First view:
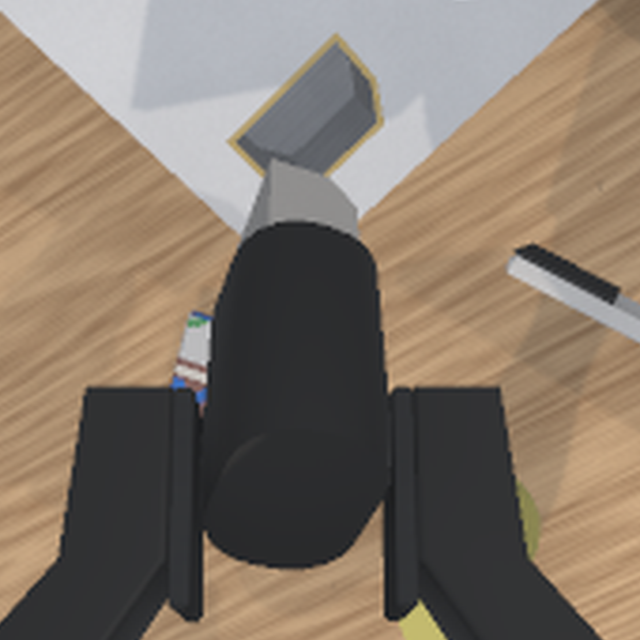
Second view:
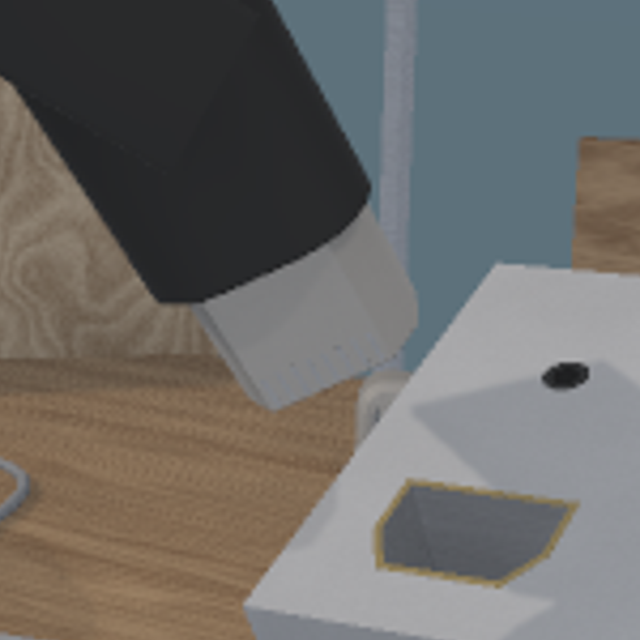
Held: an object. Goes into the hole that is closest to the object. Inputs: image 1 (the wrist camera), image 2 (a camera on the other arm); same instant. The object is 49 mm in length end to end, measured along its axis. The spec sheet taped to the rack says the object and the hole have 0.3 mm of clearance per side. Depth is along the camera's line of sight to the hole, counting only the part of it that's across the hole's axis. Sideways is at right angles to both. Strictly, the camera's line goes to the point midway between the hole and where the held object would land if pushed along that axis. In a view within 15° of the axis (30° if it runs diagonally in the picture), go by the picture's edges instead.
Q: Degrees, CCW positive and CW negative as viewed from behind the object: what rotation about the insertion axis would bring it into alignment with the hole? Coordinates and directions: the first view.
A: -29°

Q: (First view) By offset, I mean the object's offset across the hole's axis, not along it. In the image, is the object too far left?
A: Yes

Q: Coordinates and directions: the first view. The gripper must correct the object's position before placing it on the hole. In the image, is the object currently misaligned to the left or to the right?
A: To the left

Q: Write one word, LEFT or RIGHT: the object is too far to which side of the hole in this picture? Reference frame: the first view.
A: LEFT

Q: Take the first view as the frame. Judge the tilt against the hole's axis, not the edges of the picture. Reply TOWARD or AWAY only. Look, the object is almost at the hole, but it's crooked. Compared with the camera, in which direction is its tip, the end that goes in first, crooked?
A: TOWARD

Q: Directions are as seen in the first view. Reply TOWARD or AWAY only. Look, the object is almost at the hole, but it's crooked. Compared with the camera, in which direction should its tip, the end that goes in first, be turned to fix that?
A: AWAY

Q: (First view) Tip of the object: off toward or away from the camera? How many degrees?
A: Toward, 5°

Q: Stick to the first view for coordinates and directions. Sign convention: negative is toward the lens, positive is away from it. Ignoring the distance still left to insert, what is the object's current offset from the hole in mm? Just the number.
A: 2.7

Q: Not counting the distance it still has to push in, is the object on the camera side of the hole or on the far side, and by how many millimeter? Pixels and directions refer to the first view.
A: On the far side, 2.7 mm.

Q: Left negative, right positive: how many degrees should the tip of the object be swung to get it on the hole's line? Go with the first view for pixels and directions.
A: -15°

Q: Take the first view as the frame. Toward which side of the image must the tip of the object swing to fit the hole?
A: Left

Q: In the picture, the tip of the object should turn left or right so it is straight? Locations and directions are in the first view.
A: left
